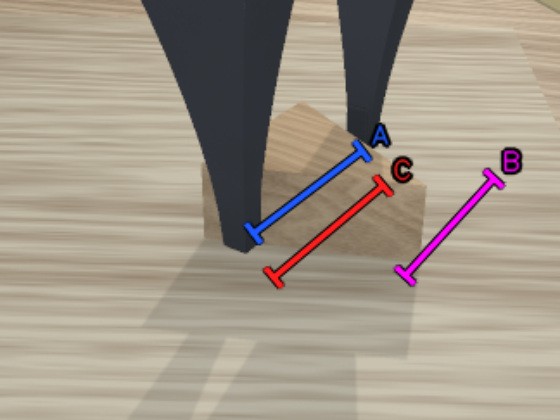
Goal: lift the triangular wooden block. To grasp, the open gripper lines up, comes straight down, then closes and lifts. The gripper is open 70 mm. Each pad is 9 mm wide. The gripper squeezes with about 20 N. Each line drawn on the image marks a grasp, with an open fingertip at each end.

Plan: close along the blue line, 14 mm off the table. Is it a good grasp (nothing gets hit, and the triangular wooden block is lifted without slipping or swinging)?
Yes.
